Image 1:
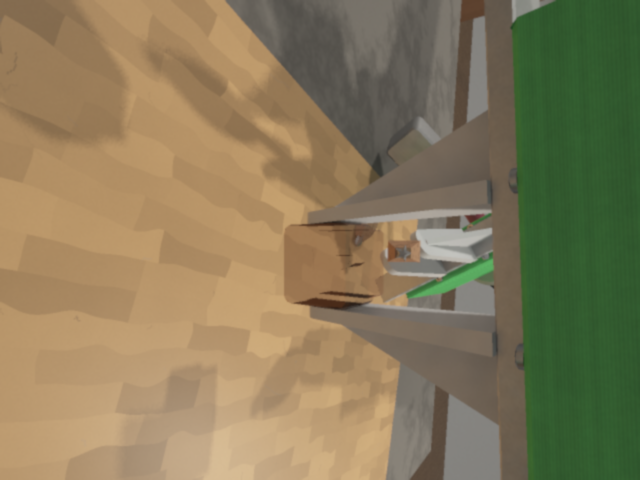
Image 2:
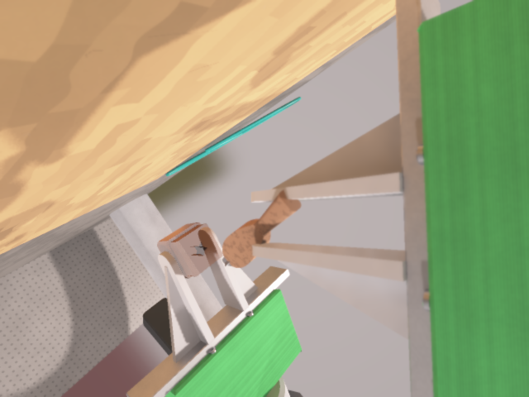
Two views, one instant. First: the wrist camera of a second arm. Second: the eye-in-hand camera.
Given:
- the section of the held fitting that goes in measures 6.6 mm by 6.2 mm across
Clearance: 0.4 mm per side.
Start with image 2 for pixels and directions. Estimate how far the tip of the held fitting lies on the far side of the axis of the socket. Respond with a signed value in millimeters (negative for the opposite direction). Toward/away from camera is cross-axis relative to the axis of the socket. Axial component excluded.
1.8
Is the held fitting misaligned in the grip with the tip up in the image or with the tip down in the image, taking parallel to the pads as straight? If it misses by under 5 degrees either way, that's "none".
down
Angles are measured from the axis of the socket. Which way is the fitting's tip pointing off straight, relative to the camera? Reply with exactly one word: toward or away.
away
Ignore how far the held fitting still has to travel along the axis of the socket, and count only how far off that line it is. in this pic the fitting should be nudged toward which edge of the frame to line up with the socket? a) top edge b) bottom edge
a
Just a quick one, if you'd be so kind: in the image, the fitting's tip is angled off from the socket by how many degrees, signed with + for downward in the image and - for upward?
+18.8°
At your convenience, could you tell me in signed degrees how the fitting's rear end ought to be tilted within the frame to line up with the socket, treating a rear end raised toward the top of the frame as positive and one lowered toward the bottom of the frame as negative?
-18.8°
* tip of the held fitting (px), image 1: (402, 253)
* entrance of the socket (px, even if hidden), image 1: (355, 262)
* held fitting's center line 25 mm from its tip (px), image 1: (403, 251)
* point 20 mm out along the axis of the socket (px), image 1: (381, 259)
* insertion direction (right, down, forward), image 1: [-0.60, 0.00, -0.80]
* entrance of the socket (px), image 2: (200, 249)
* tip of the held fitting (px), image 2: (226, 263)
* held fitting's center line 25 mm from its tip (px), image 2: (243, 246)
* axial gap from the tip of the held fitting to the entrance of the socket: 24.5 mm
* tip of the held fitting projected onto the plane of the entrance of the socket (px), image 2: (203, 262)
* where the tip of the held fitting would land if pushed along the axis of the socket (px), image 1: (371, 255)
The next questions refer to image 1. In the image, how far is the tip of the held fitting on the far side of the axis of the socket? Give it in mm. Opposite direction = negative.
-7.1
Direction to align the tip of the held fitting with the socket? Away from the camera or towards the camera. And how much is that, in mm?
7.1 mm away
